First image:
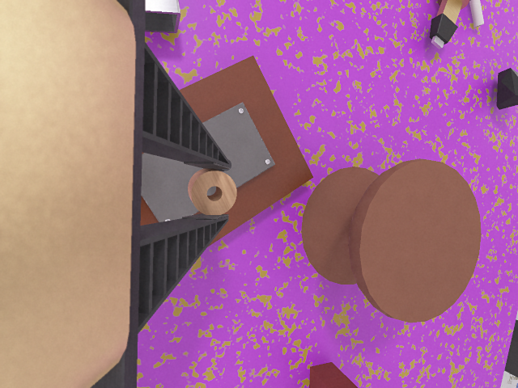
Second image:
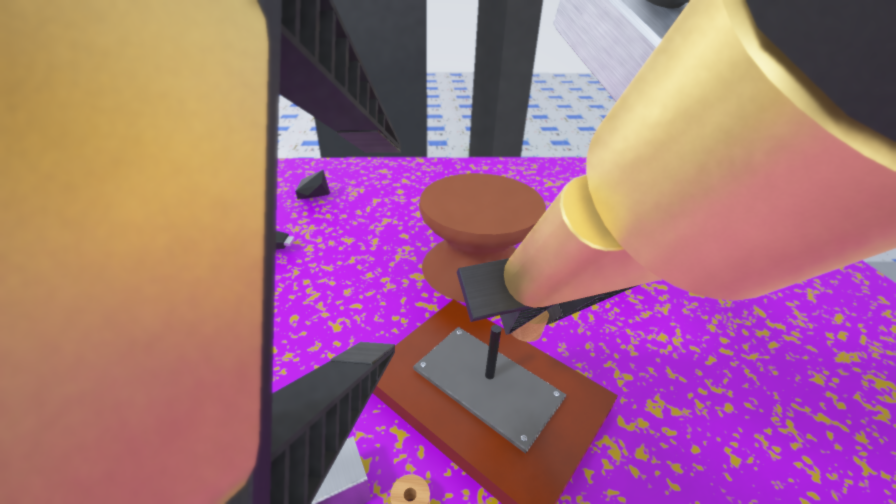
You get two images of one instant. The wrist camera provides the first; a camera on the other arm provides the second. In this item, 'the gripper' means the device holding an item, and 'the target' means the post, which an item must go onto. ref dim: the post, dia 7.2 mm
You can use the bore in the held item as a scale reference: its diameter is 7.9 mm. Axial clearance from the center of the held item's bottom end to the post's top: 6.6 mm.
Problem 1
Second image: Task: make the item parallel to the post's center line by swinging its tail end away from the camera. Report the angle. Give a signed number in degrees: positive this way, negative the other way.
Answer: -3

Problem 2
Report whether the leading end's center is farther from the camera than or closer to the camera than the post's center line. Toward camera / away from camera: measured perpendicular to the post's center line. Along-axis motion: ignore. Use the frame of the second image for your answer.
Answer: closer

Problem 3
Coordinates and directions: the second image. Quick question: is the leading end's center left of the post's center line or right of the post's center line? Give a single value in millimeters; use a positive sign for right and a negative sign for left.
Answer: +18.0

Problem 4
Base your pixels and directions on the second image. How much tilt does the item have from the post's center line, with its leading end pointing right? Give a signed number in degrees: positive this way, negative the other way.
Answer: -7
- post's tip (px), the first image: (225, 164)
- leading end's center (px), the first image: (209, 188)
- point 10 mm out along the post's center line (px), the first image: (230, 163)
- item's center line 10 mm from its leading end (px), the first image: (212, 191)
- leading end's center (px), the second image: (523, 328)
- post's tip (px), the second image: (496, 328)
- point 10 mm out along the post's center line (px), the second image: (497, 318)
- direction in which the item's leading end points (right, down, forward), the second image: [-0.15, 0.81, 0.57]
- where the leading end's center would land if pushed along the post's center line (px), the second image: (522, 335)
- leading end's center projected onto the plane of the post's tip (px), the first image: (207, 188)
